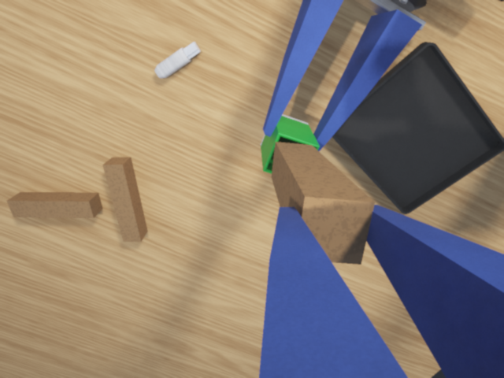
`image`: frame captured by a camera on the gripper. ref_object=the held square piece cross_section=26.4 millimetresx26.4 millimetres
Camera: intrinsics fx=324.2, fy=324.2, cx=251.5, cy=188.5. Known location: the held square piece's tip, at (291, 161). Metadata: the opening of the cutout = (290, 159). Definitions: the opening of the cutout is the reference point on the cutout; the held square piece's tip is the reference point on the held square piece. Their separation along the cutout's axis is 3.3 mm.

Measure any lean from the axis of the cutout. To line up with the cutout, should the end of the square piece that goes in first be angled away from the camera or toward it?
toward
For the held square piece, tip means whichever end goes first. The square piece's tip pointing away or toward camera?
away
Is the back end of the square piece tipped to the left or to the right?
right
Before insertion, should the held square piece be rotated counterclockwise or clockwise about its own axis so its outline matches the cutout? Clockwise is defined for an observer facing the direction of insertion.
clockwise
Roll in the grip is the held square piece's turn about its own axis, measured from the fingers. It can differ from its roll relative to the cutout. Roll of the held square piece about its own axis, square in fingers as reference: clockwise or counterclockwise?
clockwise
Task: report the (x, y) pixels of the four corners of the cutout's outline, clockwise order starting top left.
(280, 136), (315, 148), (300, 180), (266, 169)
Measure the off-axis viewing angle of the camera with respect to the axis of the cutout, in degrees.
25.7 degrees
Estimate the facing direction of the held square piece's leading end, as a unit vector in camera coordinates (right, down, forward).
[-0.02, -0.31, 0.95]
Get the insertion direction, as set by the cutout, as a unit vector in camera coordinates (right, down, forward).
[-0.01, -0.50, 0.87]
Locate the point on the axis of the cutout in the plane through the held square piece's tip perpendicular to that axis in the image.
(291, 161)
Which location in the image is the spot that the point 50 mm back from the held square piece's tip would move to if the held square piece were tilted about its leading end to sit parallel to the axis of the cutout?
(301, 197)
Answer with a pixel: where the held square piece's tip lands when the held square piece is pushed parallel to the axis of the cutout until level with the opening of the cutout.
(290, 159)
